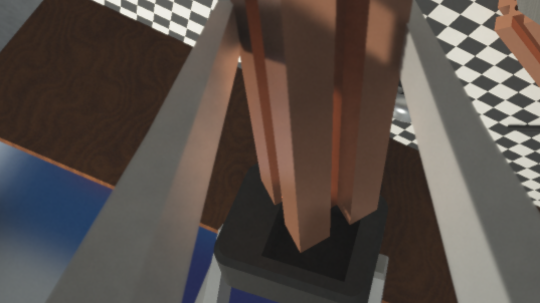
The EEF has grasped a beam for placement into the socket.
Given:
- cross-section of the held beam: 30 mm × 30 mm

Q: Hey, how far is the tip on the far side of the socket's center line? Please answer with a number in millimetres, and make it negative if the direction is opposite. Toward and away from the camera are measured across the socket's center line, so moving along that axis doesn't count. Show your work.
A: Tip at (318,194), socket at (315,227)
Gap along the axis ≈ 17.3 mm
Pushed straight in, it lands at (318,215)
Its miss has a component of 11.8 px to the far side
Scale that way ≈ 2.59 px/mm
Offset = 11.8 / 2.59 = 4.6 mm
Answer: 4.6

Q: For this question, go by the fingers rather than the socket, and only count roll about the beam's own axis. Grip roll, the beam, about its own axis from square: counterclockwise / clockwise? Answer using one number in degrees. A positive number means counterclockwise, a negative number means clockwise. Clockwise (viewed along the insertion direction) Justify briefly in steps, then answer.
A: Across its tip, its midline runs from (279,214) to (354,175)
Square in the fingers, that would run from (275,194) to (360,193)
So it's rolled about 29° counterclockwise
Answer: 29

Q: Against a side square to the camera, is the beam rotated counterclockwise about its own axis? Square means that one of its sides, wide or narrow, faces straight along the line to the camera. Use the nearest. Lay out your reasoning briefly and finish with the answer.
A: Across its tip, its midline runs from (279,214) to (354,175)
Square to the camera, that would run from (275,195) to (360,193)
So it's rolled about 29° counterclockwise
Answer: yes

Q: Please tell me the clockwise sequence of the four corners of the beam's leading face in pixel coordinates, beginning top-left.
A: (261,179), (333,143), (377,209), (300,253)

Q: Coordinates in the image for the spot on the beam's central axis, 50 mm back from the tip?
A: (316,112)

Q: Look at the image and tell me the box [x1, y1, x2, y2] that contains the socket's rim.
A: [261, 180, 365, 282]

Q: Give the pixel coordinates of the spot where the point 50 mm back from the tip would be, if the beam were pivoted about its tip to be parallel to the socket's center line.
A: (316,111)
